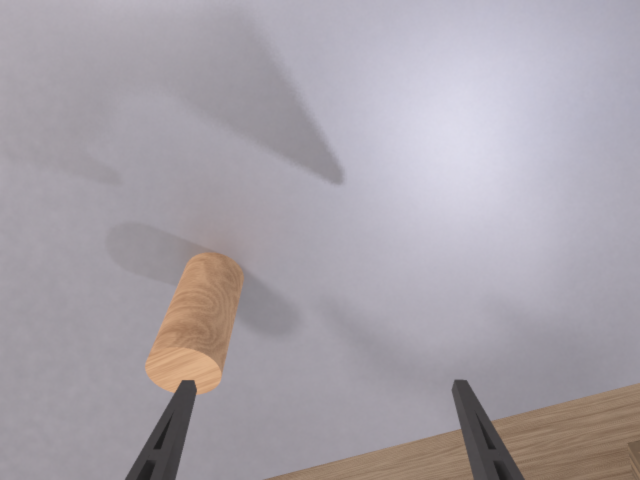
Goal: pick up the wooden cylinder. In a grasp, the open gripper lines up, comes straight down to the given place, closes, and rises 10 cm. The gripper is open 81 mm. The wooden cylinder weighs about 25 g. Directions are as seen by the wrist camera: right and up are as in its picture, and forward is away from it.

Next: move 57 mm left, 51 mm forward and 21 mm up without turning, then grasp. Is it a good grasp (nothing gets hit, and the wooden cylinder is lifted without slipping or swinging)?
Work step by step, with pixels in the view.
Open fingertips: (99, 296) and (285, 296)
Their height above the table: 32 mm
Way in: clear.
The fingers overlap it by 28 mm from their tips.
They meet a corner or a slope.
That's too steep for friction to hold.
Answer: No.

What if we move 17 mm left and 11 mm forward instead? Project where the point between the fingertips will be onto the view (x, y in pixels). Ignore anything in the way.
(274, 373)

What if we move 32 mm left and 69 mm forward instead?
(254, 335)

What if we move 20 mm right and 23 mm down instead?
(386, 456)

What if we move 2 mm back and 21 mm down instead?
(324, 455)

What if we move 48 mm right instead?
(476, 385)

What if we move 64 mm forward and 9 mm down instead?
(322, 358)
